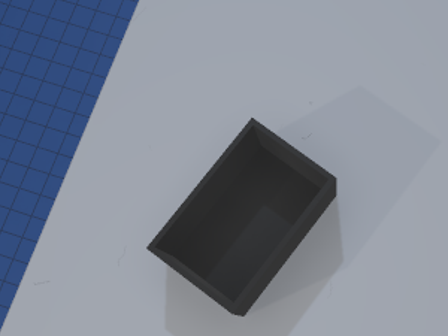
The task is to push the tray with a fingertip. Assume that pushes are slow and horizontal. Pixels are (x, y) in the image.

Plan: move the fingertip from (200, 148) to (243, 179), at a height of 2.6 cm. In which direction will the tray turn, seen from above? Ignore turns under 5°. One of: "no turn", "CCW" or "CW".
CW
